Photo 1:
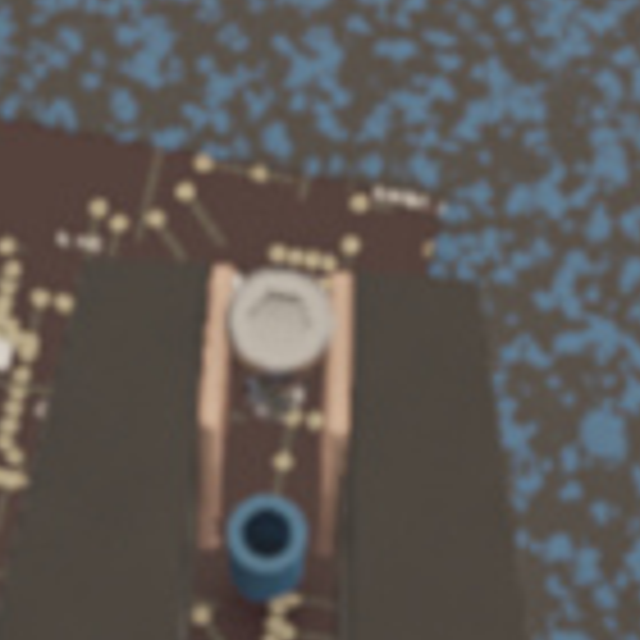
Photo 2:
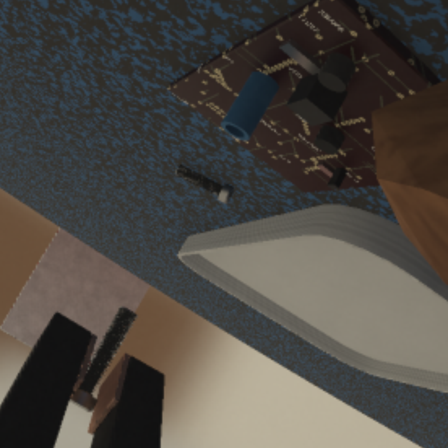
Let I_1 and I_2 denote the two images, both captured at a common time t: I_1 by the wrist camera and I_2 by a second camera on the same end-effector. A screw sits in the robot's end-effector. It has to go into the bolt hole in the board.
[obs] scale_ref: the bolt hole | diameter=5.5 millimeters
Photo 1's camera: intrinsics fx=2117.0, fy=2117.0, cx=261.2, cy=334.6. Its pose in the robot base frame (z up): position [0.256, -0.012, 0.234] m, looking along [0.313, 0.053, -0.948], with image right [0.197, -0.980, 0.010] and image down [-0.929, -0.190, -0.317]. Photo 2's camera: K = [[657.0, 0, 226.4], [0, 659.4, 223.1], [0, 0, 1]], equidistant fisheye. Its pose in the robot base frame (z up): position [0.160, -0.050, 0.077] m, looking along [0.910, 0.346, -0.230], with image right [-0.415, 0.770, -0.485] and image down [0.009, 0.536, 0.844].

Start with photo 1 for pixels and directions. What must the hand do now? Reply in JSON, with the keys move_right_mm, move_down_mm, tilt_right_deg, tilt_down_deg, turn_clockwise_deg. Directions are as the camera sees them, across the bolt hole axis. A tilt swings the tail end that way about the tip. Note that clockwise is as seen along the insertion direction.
{"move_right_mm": 0.0, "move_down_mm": 0.0, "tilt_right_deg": 0, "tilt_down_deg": -6, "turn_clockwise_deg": 0}
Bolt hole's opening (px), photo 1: (267, 533)
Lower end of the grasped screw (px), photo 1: (274, 389)
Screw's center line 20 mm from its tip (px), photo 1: (278, 335)
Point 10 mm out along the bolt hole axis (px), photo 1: (268, 510)
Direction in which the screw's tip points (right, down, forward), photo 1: [-0.01, 0.22, 0.98]
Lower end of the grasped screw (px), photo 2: (129, 310)
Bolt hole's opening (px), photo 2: (234, 131)
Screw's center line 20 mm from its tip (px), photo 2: (86, 386)
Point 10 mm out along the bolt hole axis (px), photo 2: (215, 164)
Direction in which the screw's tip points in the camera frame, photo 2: [0.45, -0.83, 0.33]
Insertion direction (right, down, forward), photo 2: [0.48, -0.84, 0.23]
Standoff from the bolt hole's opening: 50.8 mm
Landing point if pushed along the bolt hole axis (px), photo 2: (234, 131)
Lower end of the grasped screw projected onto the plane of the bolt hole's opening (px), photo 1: (267, 533)
